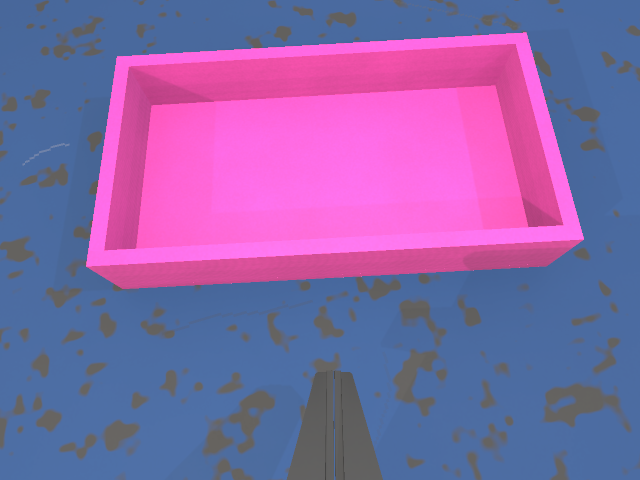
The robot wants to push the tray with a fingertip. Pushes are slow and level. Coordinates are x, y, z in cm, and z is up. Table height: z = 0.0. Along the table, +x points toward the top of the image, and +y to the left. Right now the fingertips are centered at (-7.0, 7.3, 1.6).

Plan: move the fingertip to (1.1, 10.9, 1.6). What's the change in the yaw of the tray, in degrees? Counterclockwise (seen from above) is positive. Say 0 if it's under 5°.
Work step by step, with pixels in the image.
The push goes from (333, 381) to (207, 99).
In the image, it goes mostly up.
The center of mass is at (327, 165). Projected to the push's height, it's at (326, 148).
The push's line passes left of the center of mass.
Pushing up, left of the center of mass, turns it clockwise.
Answer: -40
